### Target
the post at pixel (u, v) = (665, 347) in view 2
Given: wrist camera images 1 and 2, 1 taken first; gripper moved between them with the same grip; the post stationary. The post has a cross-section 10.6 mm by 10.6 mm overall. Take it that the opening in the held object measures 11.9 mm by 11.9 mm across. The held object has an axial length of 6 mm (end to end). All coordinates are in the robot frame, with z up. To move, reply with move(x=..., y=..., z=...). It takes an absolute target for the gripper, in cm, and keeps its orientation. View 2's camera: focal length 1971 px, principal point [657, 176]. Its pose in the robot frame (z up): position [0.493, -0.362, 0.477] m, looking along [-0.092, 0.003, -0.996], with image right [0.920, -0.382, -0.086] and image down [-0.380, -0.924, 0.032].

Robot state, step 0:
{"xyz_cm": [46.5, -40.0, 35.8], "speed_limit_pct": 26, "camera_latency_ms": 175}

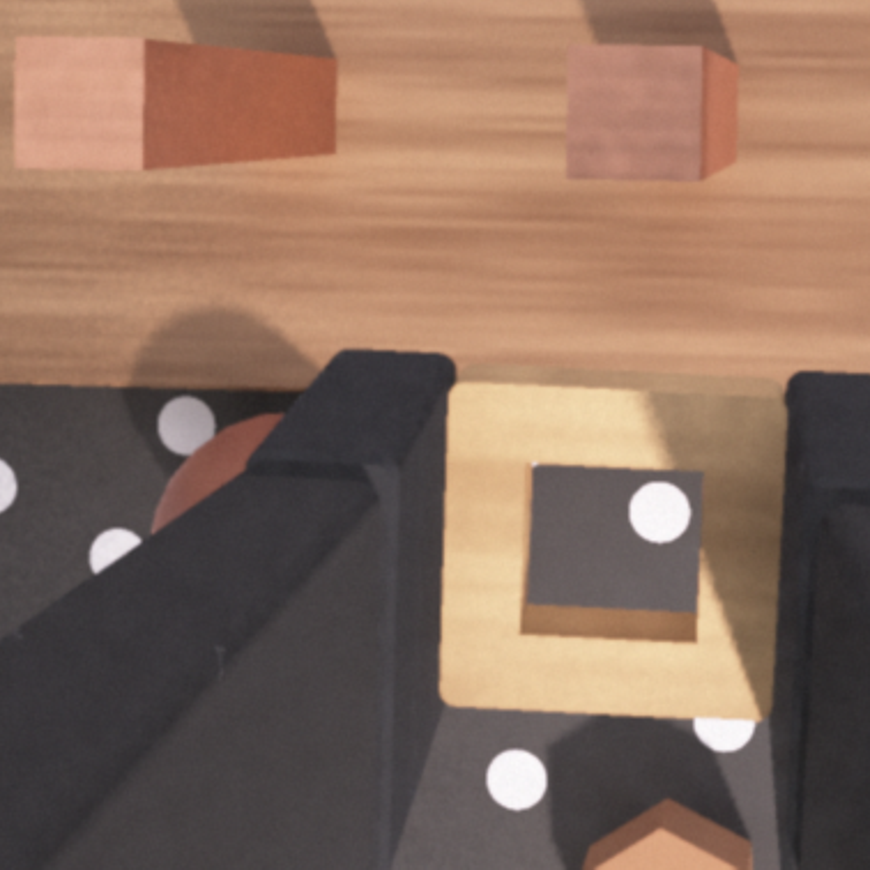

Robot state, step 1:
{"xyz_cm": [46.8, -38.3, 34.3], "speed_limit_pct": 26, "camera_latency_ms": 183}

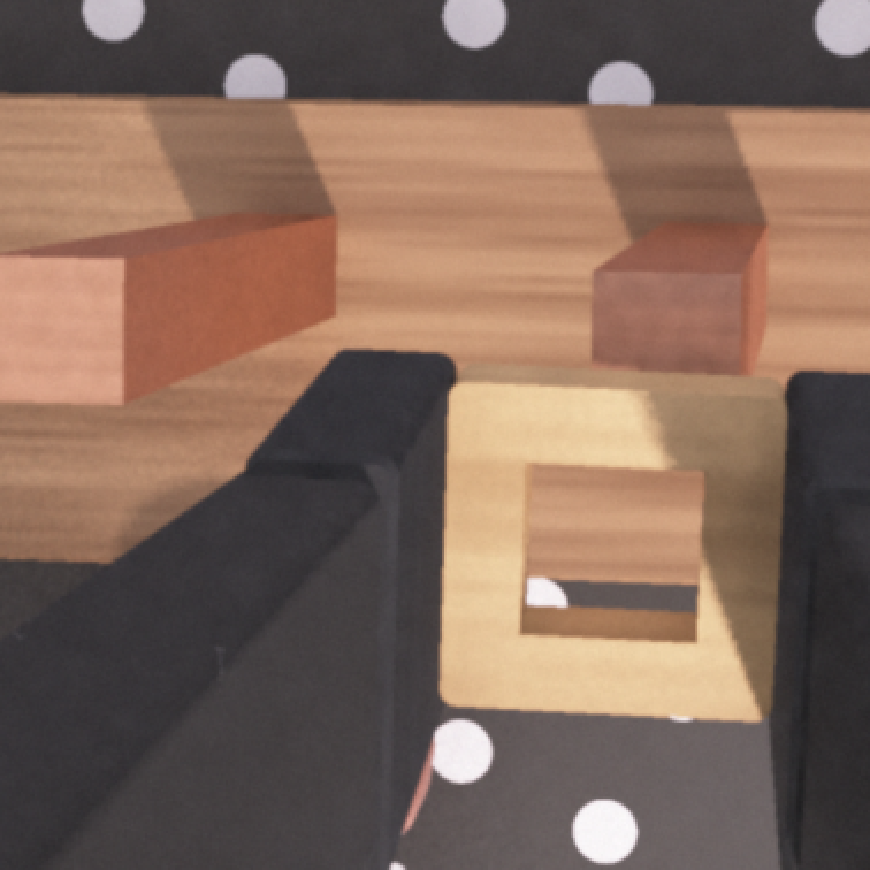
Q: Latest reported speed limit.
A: 26%

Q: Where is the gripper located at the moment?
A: [46.8, -38.3, 34.3]

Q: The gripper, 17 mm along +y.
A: move(x=46.8, y=-36.6, z=34.3)
